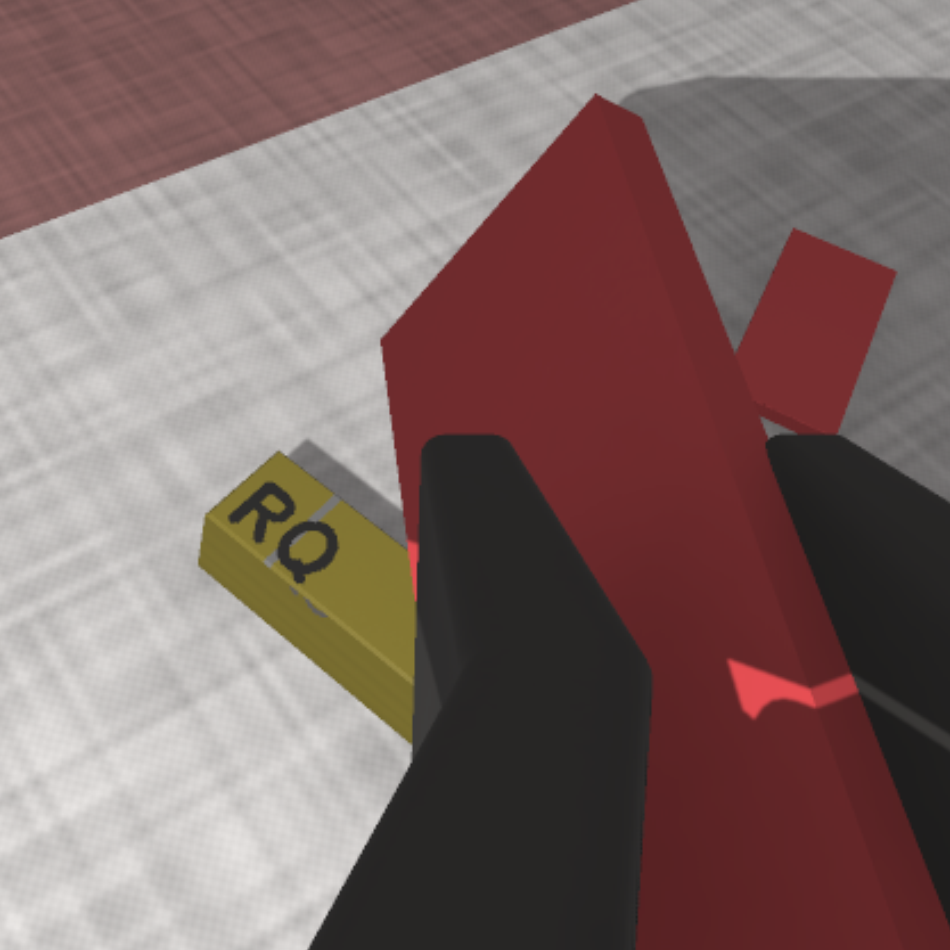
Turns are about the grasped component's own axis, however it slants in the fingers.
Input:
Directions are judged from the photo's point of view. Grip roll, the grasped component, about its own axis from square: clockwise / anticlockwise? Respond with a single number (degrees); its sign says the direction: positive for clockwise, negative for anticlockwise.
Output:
29.2
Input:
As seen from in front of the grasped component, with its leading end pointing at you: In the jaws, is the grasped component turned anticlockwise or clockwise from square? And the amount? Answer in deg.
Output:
Anticlockwise, 29.2°
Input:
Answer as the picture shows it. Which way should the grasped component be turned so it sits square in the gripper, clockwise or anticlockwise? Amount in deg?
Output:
Anticlockwise, 29.2°
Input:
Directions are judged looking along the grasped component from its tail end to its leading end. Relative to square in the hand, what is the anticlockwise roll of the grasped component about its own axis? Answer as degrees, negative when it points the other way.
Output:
-29.2
